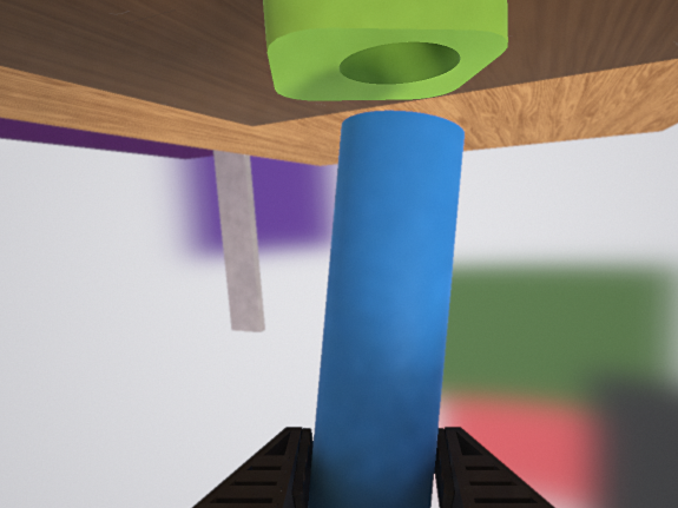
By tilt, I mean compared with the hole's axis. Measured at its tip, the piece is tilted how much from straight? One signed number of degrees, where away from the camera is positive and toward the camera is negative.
+7°
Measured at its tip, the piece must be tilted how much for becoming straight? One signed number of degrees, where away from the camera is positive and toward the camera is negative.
-7°
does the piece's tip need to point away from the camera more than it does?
no
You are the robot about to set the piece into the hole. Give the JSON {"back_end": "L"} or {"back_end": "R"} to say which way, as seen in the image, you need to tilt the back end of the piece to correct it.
{"back_end": "R"}
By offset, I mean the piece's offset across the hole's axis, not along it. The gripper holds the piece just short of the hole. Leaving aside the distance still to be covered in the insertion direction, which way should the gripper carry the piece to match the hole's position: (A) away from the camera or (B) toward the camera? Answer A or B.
A
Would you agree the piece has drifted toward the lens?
Yes
